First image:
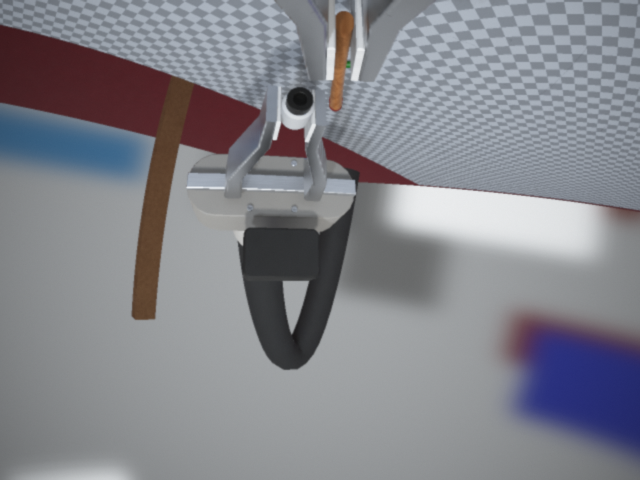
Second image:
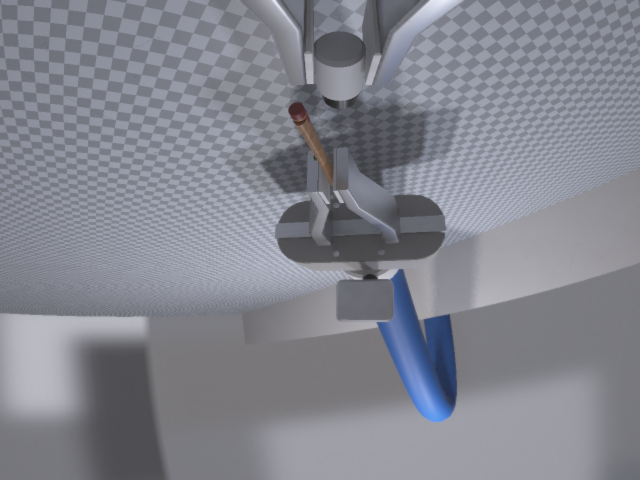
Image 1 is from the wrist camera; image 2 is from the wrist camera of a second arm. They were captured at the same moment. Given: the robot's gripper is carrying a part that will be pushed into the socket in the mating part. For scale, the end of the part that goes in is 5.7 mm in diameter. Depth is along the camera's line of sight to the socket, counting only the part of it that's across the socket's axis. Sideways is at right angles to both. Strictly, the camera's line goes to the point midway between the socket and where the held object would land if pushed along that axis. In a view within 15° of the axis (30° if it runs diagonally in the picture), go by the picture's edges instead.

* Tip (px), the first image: (335, 105)
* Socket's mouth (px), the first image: (300, 98)
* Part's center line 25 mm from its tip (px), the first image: (337, 81)
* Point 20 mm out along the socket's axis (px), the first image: (306, 79)
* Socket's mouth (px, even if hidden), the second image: (340, 95)
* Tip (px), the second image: (295, 108)
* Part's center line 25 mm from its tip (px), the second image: (314, 142)
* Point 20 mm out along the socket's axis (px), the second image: (340, 126)
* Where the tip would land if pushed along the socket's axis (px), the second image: (294, 104)
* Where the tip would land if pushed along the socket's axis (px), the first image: (334, 107)
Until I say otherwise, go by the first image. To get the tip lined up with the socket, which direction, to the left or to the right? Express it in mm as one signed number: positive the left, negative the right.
15.2
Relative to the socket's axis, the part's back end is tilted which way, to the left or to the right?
Left
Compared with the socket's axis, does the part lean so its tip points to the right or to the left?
Right
